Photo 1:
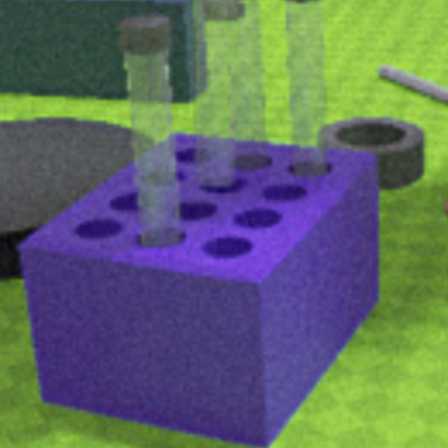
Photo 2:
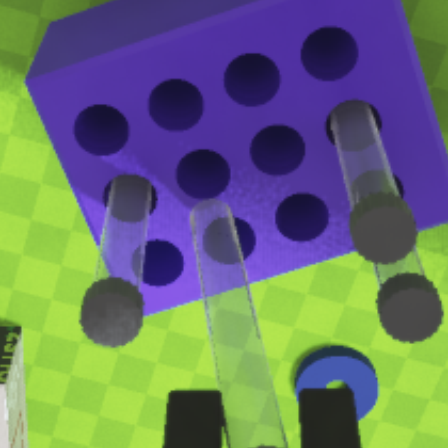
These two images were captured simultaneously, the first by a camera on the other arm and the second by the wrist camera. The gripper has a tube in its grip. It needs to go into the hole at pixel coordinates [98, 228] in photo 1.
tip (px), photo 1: (213, 181)
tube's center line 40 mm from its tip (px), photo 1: (214, 11)
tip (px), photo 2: (210, 216)
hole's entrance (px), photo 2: (101, 130)
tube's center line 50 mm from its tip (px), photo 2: (236, 345)
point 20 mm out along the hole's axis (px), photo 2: (92, 168)
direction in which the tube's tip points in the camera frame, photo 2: [-0.08, -0.39, 0.92]
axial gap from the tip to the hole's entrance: 8.2 mm
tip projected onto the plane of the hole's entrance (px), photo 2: (210, 199)
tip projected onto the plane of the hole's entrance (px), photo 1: (215, 213)
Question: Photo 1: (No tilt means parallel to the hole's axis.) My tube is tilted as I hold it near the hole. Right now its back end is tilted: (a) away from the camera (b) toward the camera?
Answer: a
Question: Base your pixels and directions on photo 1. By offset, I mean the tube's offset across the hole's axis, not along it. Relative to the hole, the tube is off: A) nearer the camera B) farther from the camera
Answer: B
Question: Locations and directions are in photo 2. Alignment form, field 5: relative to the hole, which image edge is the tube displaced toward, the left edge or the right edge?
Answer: Right edge
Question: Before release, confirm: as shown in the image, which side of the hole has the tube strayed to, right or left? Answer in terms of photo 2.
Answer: Right
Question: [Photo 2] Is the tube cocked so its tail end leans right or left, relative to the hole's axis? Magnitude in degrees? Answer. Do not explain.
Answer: right, 5°
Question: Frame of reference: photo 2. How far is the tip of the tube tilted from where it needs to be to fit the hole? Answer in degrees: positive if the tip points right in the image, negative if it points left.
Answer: -5°
